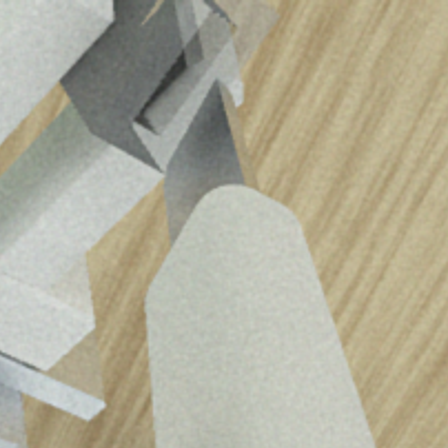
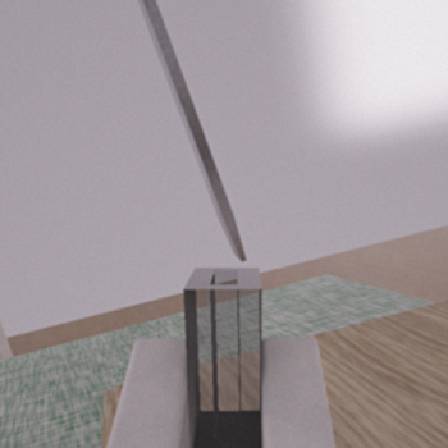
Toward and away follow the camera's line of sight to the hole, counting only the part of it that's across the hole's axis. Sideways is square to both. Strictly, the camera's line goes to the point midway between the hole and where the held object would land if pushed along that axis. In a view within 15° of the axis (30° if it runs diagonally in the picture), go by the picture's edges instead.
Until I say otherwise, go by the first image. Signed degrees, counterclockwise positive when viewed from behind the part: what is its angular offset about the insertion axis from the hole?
+7
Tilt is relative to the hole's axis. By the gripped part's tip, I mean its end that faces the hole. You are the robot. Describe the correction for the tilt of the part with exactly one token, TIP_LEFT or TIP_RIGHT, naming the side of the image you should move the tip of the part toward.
TIP_LEFT
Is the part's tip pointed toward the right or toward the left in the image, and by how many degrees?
Toward the right, 7°
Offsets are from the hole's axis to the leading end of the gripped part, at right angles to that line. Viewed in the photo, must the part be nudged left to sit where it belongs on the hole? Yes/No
No
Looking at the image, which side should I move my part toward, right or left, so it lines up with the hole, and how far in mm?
Right, 3.1 mm
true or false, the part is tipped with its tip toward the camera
false
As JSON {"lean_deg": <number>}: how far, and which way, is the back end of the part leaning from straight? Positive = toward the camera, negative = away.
{"lean_deg": 18}
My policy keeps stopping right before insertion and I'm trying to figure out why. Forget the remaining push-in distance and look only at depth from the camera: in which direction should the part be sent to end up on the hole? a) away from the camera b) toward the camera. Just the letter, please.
b
